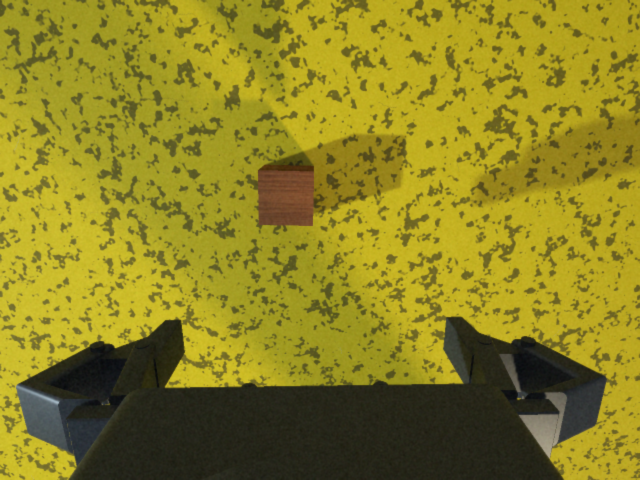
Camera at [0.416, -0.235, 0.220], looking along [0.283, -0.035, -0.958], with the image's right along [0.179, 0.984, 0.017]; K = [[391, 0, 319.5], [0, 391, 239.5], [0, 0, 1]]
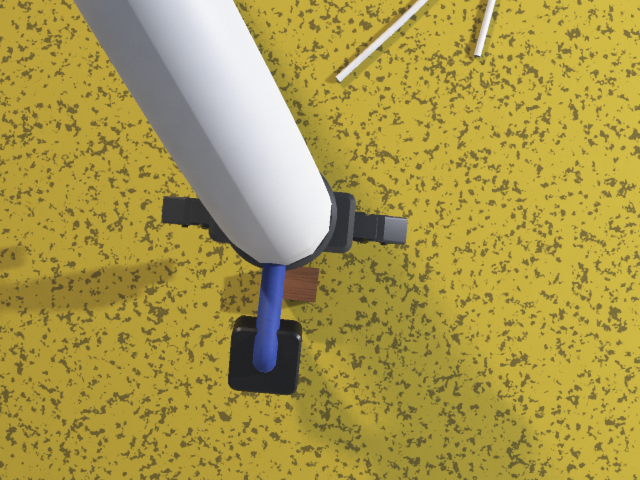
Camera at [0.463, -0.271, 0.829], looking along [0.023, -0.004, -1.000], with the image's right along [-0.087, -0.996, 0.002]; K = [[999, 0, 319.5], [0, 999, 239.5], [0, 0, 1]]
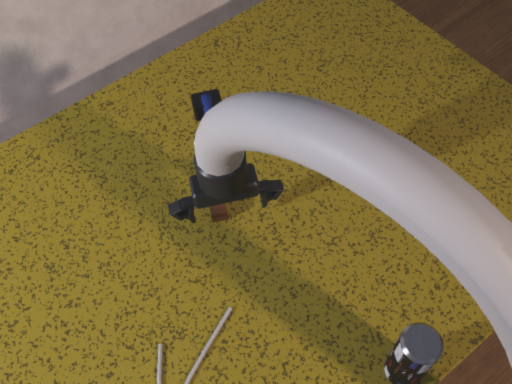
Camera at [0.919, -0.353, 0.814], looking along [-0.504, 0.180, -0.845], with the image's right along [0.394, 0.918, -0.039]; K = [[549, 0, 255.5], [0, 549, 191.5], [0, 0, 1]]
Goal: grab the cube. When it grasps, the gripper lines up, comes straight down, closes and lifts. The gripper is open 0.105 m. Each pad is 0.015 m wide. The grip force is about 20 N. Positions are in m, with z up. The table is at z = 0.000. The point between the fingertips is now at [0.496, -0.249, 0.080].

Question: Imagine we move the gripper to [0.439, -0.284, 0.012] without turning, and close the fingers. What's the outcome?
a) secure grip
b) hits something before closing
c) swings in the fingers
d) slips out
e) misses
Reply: a

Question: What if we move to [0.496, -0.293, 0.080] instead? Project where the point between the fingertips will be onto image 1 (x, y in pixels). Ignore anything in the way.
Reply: [209, 353]

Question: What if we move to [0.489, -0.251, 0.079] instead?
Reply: [306, 317]

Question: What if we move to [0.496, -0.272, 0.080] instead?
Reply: [258, 344]

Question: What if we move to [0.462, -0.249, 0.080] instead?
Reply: [298, 257]
